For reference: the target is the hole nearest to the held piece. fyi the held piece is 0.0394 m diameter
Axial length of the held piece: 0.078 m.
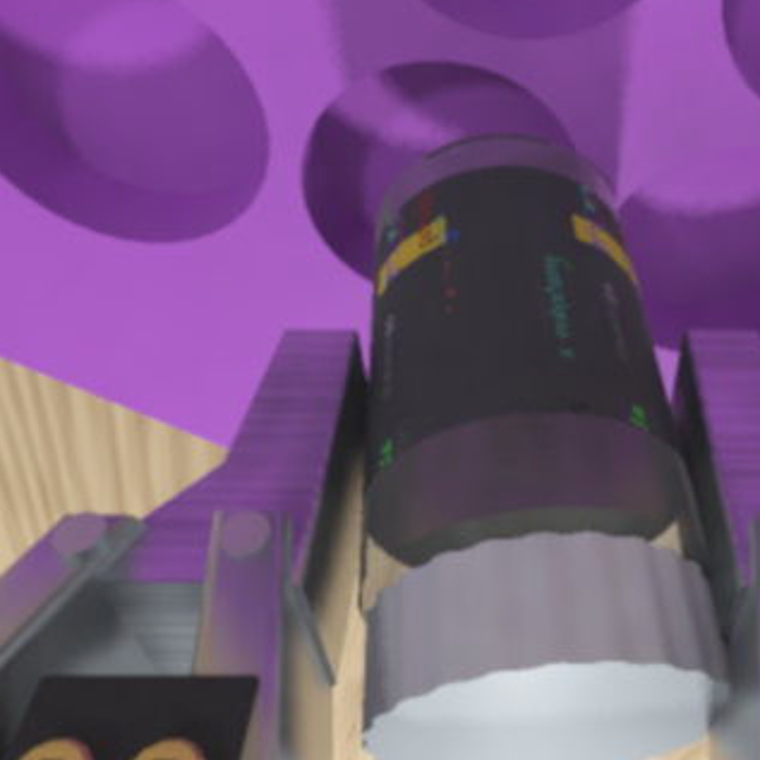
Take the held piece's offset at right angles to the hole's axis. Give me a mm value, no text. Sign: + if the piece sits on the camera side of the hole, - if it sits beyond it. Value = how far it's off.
-5

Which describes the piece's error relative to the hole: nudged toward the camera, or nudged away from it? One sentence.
It's nudged away from the camera.

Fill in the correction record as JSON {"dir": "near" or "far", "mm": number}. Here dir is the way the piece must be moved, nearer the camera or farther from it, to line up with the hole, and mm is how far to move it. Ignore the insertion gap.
{"dir": "near", "mm": 5}

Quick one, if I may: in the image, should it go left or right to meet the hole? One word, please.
left

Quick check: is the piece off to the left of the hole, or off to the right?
It's off to the right.

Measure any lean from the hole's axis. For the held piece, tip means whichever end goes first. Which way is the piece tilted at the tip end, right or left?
Left

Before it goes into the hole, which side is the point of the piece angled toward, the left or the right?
It's angled toward the left.

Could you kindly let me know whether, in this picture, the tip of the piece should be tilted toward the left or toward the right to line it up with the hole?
The tip should be tilted toward the right.

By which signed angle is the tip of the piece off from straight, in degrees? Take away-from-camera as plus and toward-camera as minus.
-4°

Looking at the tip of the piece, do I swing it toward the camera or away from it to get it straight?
Away
